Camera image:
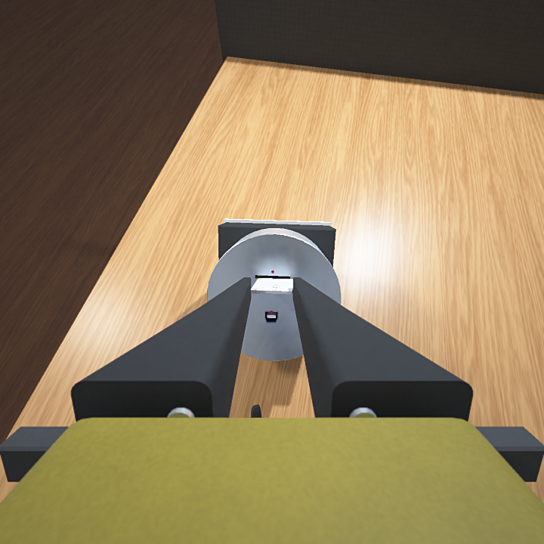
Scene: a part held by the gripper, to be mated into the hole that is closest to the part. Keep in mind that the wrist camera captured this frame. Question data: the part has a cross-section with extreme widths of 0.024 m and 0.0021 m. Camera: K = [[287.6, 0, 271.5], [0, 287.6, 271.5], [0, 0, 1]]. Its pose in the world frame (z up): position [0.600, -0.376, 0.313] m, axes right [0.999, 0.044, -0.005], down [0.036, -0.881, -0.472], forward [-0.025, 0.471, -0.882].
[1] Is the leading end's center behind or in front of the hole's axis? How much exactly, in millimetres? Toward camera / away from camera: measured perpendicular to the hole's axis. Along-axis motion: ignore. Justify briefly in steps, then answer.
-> Leading end at x=275, y=280, hole at x=272, y=277
Gap along the axis ≈ 2.9 mm
Pushed straight in, it lands at x=275, y=279
Its miss has a component of 1.2 px away from the viewer
Scale that way ≈ 1.4 px/mm
Offset = 1.2 / 1.4 = 0.9 mm
=> 0.9 mm behind

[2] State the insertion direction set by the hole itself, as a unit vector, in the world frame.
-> [0.00, 0.67, -0.74]

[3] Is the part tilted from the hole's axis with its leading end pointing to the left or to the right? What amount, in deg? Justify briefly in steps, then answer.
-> Leading end at x=275, y=280
30 mm back along its center line: x=271, y=291
If it were straight, that would be at x=274, y=293
The difference has a component of 3.4 px to the left
At about 1.74 px/mm, that's 3.4 / 1.74 = 2.0 mm
Its tail end leans asin(2.0 / 30) = 4° that way, so its leading end points to the right
=> 4° right

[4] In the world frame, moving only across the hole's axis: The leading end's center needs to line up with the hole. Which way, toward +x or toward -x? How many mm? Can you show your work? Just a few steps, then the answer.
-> Move to the right ≈ -2.4 mm, along [1.00, -0.05, -0.04]
Move away from the viewer ≈ -0.9 mm, along [-0.06, -0.74, -0.67]
x: -2.4 × 1.0 + -0.9 × -0.06 = -2.3 mm
=> 2.3 mm -x
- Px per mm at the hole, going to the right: 1.5
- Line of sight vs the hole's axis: 15°
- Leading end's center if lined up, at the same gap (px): x=272, y=278
